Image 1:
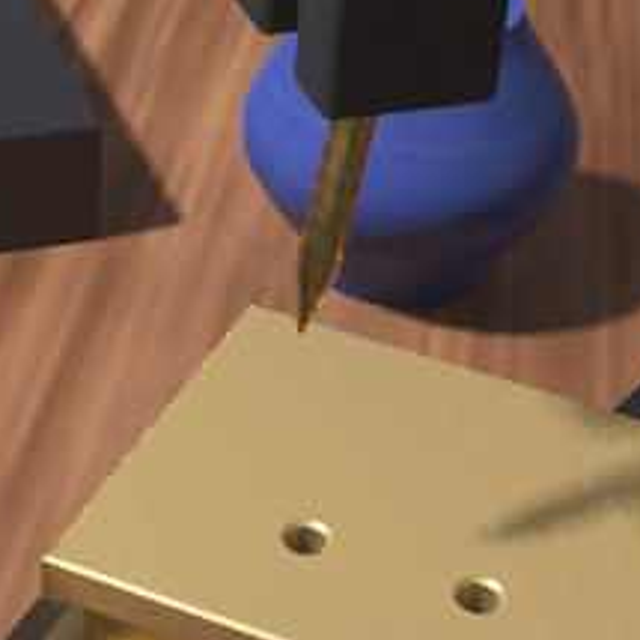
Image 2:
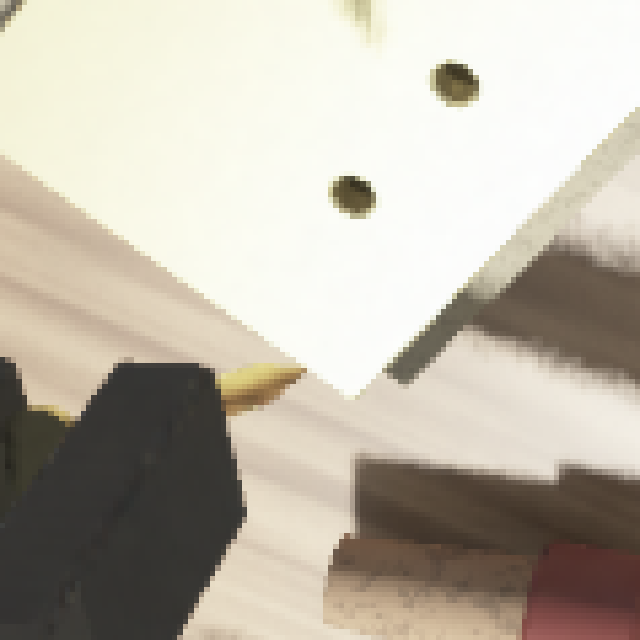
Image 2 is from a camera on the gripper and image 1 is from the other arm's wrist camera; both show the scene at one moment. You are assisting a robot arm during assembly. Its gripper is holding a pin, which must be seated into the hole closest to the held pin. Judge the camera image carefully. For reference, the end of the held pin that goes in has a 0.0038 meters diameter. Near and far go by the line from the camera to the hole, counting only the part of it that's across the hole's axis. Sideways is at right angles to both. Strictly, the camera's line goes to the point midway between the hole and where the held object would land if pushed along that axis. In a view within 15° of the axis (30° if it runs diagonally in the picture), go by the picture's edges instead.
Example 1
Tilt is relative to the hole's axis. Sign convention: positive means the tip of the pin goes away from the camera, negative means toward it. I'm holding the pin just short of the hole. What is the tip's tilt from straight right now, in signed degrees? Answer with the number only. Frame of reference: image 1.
-24
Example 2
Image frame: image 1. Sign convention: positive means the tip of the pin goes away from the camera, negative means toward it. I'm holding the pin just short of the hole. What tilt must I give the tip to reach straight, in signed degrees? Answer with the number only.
24
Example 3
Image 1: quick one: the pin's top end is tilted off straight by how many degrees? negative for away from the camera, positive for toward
-24°
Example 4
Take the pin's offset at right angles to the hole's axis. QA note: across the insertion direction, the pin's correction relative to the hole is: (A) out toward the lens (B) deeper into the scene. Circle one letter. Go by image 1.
B
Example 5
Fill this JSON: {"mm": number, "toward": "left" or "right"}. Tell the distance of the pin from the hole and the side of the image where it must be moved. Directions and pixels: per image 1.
{"mm": 2, "toward": "right"}
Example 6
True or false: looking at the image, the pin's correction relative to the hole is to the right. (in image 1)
True
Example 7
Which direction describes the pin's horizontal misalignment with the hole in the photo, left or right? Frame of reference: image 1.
Left
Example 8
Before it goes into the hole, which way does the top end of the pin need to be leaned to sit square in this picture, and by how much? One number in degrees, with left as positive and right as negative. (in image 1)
9°
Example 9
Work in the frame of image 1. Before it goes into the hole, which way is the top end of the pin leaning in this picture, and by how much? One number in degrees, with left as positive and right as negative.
-9°
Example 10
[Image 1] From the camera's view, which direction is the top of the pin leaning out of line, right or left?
Right
